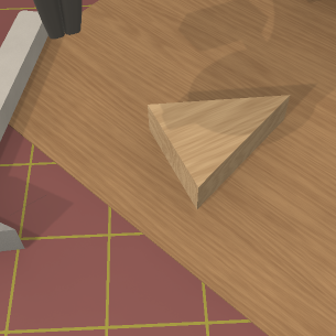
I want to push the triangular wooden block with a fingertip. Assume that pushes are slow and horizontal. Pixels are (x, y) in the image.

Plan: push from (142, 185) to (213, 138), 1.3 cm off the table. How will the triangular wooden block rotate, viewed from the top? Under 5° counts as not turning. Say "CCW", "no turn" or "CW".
no turn
